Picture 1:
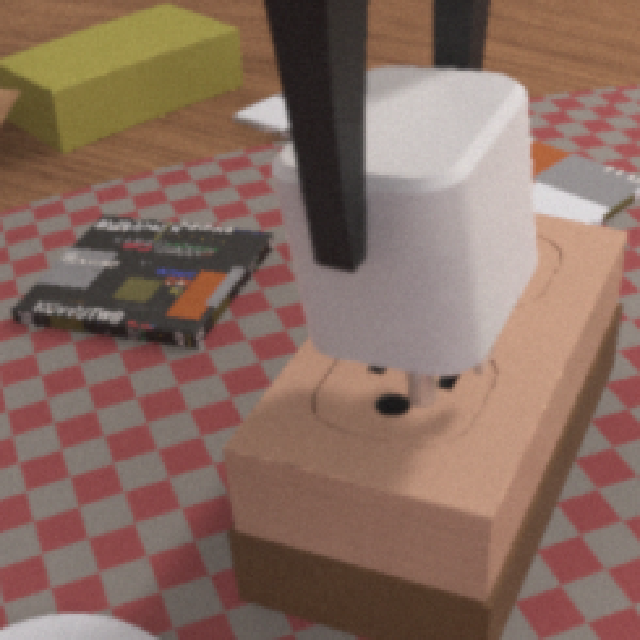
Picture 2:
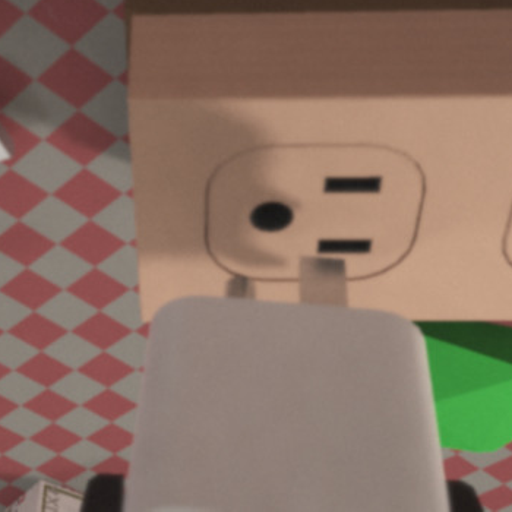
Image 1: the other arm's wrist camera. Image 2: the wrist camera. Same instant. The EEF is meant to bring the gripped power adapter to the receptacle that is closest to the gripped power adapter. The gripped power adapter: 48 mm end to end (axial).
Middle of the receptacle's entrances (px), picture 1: (405, 384)
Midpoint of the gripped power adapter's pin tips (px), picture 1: (437, 377)
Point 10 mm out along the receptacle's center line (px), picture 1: (405, 337)
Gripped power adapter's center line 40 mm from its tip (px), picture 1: (408, 164)
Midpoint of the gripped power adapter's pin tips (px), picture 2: (281, 289)
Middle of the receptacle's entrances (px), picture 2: (312, 216)
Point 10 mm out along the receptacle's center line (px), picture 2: (319, 269)
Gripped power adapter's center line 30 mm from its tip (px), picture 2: (280, 465)
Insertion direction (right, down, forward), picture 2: [0.02, -0.65, 0.76]
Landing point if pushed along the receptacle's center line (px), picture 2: (277, 251)
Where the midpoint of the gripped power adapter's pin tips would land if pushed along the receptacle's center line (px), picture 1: (436, 410)
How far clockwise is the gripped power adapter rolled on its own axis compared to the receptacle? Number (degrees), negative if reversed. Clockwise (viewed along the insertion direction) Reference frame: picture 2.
2
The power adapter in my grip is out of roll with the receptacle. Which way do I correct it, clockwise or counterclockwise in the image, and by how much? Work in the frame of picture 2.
Counterclockwise, by 2°.
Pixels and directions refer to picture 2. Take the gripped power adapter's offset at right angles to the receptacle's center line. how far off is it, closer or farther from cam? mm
farther, 7 mm
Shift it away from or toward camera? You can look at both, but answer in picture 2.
Toward
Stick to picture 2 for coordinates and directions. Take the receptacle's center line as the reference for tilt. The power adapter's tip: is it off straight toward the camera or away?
Away, by 6°.
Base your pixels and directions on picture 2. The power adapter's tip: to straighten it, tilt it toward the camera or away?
Toward, by 6°.
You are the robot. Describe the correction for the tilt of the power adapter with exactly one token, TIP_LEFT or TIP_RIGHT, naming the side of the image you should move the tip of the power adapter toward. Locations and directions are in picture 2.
TIP_LEFT
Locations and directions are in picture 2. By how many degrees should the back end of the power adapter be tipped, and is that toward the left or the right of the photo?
4°, toward the right.
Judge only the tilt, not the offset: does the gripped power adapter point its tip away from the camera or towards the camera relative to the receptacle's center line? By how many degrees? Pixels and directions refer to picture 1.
Away, 3 deg
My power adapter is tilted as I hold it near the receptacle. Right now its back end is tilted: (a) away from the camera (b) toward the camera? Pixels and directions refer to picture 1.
b
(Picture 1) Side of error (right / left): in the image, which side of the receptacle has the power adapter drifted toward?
Right
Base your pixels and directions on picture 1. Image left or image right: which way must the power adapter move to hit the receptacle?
Image left
